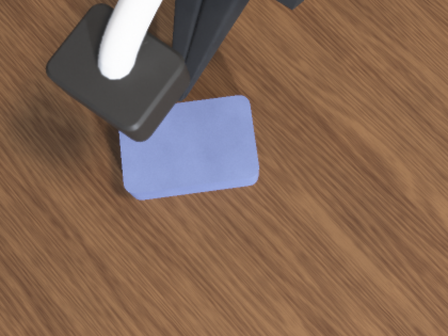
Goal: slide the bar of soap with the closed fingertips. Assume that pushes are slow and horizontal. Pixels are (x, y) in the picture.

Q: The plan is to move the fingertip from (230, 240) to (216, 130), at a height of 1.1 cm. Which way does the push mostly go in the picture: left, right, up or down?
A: up

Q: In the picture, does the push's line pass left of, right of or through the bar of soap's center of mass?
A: Right of it

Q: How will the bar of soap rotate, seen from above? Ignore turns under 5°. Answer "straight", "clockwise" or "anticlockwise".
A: anticlockwise
